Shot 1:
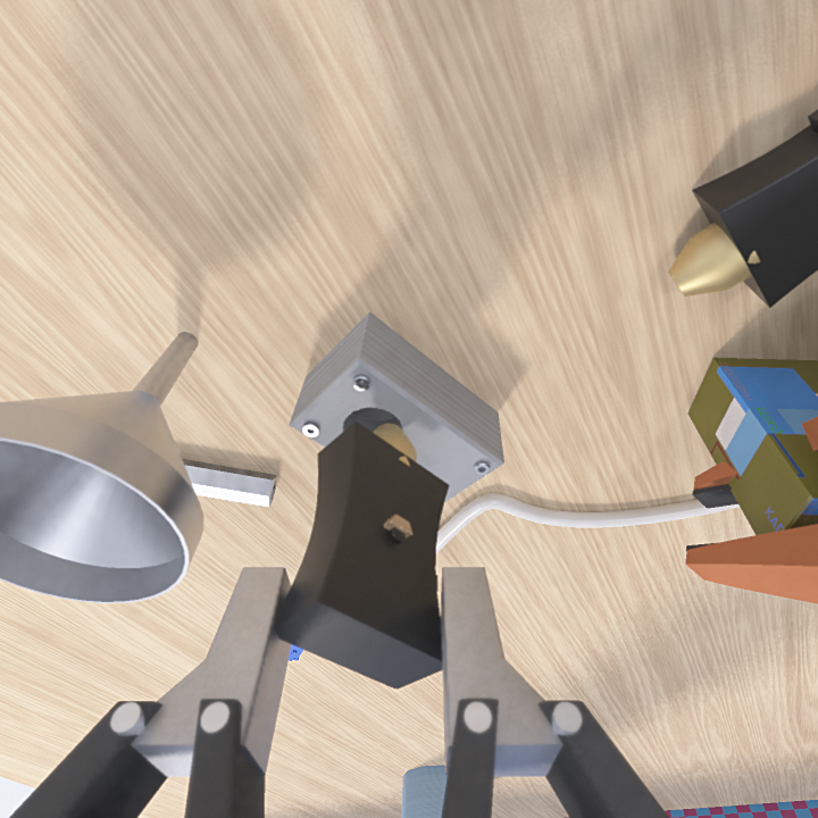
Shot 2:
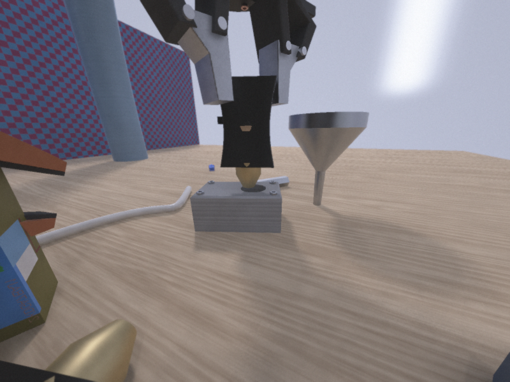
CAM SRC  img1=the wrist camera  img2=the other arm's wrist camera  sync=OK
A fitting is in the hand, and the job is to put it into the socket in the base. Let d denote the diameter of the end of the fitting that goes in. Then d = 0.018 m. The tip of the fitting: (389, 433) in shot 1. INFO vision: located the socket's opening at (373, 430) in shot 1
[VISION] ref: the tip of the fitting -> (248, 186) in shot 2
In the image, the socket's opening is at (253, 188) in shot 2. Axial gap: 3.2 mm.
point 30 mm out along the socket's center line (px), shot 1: (361, 505)
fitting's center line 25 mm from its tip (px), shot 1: (381, 495)
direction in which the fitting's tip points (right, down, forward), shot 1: [0.04, -0.63, 0.78]
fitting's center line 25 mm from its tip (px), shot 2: (248, 151)
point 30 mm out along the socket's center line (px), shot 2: (252, 147)
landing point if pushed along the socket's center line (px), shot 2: (248, 190)
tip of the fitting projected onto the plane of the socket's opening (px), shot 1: (390, 426)

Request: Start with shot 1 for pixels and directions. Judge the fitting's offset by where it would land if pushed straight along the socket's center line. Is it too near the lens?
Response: Yes

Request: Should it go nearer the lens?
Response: No

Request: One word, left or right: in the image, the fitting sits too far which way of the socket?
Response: right

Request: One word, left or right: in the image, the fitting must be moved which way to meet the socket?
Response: left

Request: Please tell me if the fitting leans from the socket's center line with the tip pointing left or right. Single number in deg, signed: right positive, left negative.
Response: 0
